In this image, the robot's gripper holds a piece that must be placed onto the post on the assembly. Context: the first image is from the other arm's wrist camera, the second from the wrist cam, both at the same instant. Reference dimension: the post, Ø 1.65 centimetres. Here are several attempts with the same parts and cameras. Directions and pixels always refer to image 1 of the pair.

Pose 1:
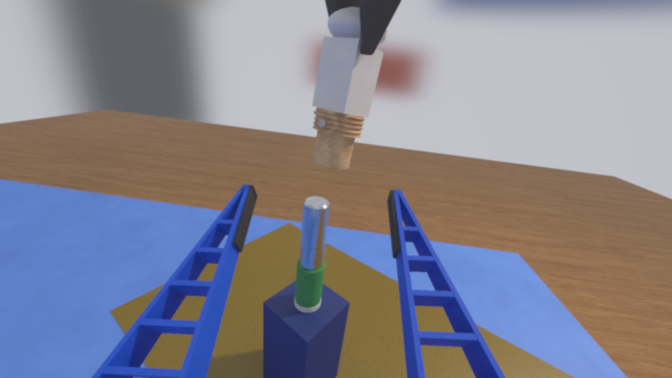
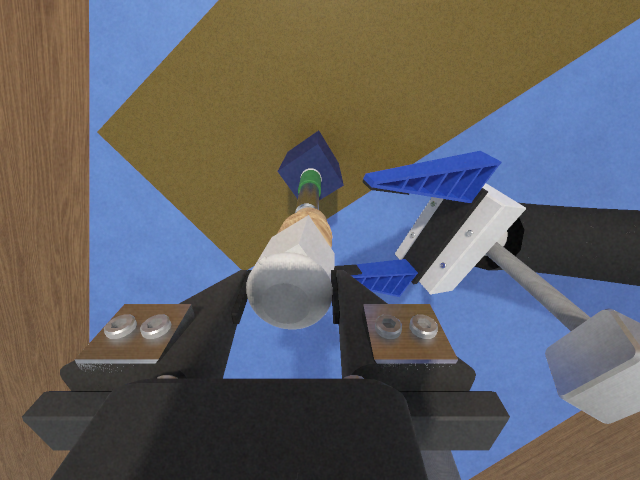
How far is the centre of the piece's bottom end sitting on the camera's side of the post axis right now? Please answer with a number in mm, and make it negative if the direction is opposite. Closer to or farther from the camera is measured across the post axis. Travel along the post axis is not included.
+1.2

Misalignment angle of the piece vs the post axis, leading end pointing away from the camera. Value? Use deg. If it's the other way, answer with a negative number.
-5

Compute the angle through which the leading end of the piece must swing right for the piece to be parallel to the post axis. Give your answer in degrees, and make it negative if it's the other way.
+5
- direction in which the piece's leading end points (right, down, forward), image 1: [-0.20, 0.93, 0.31]

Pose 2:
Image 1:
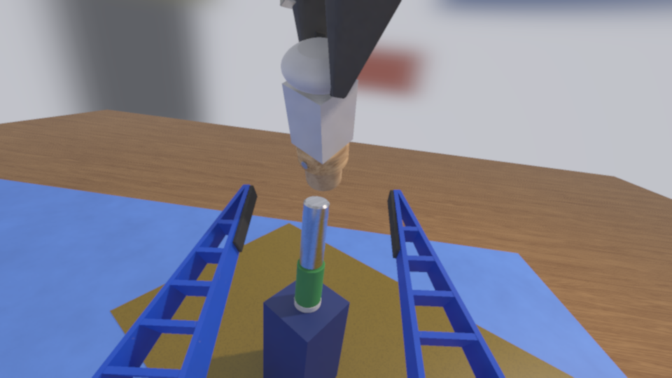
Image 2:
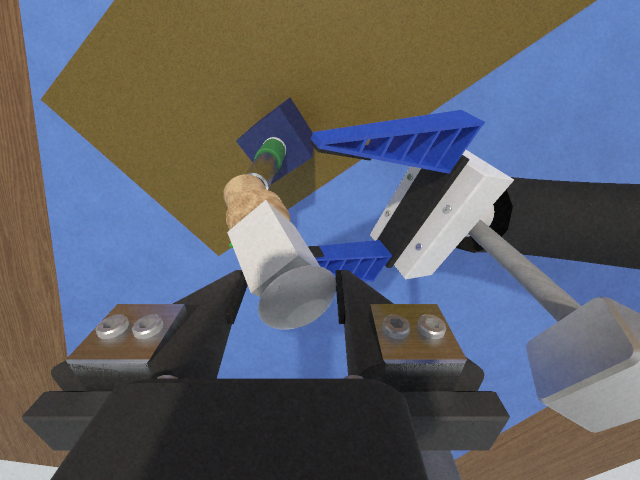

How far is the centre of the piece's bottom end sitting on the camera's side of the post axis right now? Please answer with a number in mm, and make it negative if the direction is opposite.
-2.2

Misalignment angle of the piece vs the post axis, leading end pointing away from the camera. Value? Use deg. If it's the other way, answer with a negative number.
+30

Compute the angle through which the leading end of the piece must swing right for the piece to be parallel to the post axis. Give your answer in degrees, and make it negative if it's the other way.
-5
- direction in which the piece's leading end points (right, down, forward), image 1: [-0.02, 0.59, 0.81]

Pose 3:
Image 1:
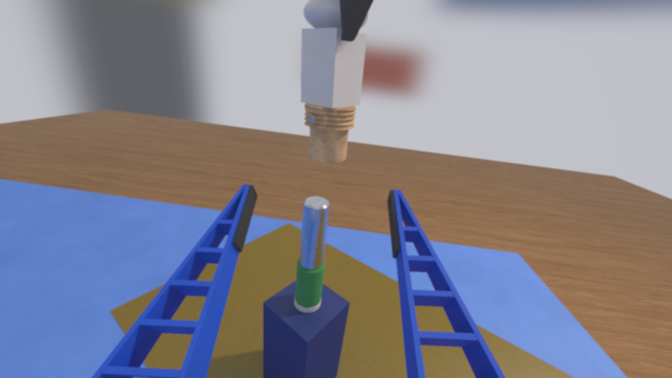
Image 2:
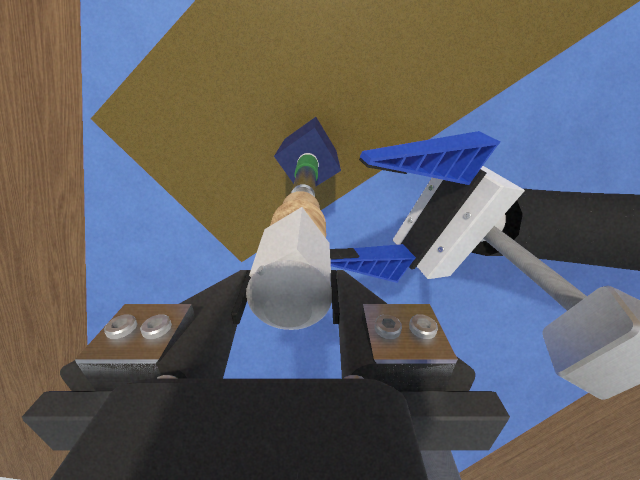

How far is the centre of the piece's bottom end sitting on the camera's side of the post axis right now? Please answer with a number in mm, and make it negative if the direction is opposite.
-0.7

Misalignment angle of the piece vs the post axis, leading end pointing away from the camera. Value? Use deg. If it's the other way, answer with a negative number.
+1

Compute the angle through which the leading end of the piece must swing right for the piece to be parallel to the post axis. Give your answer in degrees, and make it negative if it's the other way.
-2
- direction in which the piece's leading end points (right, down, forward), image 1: [-0.07, 0.91, 0.42]

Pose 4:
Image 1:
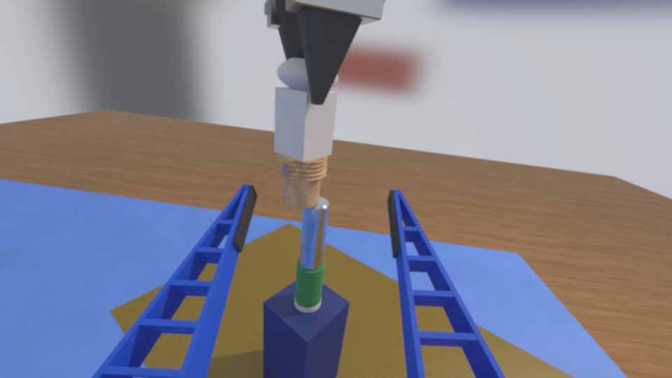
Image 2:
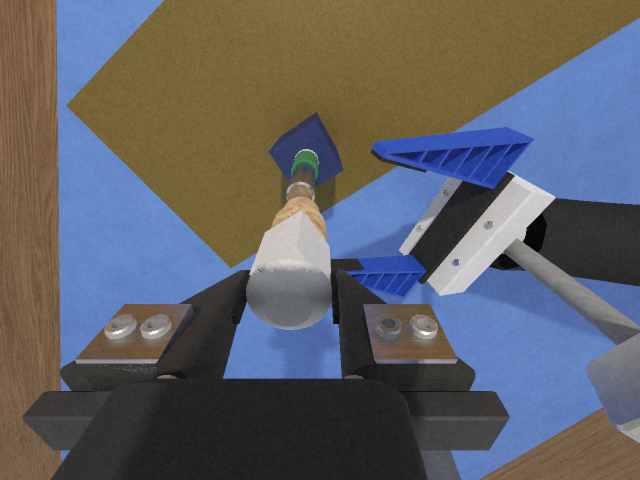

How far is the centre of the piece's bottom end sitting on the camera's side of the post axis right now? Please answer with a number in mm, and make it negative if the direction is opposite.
+3.2

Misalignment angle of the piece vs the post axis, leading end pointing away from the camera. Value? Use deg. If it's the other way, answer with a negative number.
0

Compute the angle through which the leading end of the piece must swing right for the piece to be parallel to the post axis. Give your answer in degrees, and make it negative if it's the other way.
0
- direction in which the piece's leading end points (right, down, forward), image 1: [-0.10, 0.91, 0.40]

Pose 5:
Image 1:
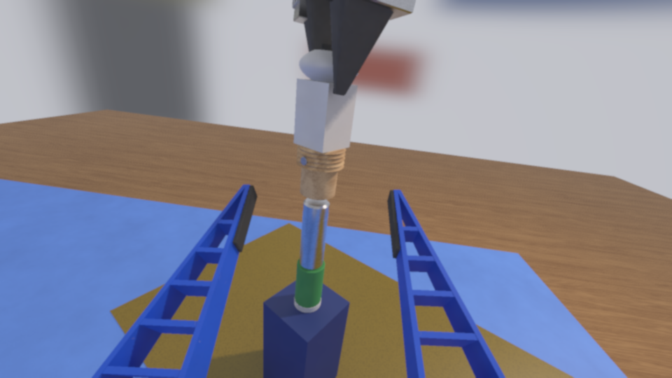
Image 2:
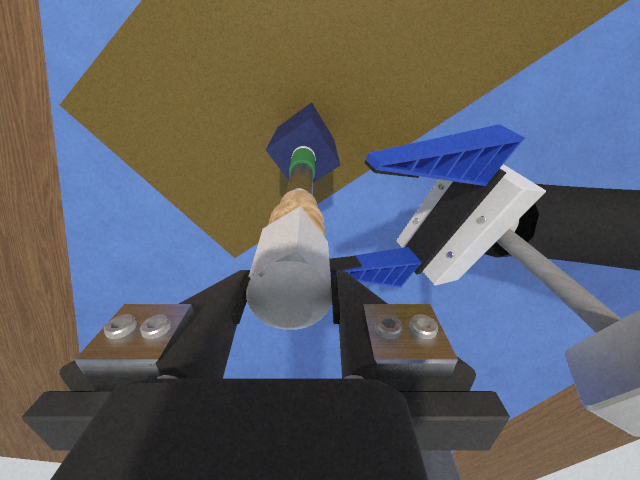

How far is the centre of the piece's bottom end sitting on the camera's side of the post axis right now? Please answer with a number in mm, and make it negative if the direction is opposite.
+0.2

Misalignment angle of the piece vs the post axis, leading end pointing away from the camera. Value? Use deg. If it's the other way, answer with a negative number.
0

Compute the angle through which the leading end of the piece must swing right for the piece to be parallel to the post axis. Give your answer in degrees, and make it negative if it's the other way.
0
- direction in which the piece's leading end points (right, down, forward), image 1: [-0.11, 0.91, 0.40]

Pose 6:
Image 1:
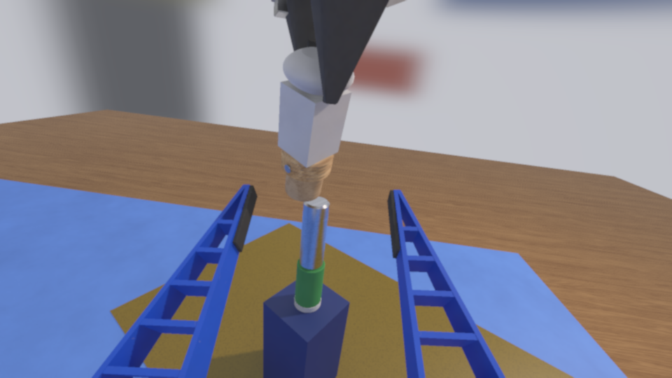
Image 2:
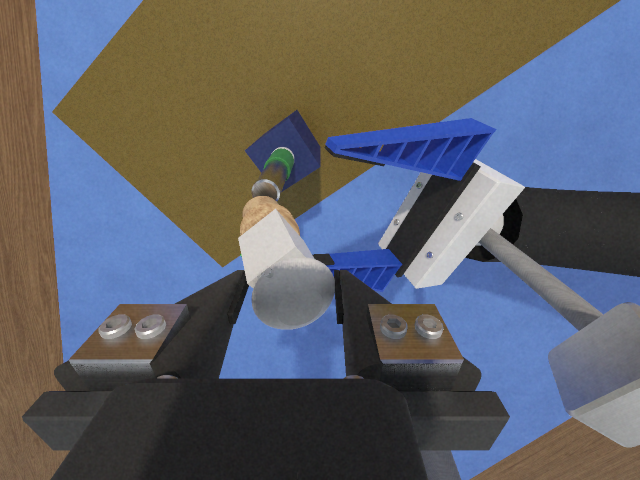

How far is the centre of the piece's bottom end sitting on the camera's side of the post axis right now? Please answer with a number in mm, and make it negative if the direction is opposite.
+0.9

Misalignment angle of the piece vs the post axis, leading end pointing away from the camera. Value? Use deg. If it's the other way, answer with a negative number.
+20

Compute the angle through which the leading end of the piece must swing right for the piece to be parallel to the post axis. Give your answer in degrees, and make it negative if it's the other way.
+3
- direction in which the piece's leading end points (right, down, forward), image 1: [-0.18, 0.71, 0.68]
